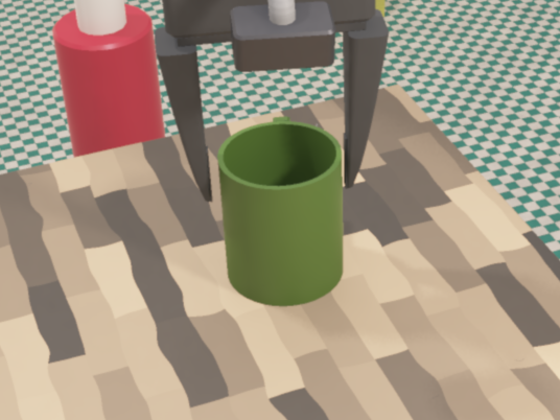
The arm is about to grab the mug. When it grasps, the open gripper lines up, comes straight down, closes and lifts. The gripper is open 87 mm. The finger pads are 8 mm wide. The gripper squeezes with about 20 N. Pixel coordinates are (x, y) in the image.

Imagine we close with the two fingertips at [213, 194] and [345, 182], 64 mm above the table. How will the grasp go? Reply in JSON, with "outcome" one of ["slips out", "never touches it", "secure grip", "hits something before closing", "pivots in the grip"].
{"outcome": "secure grip"}
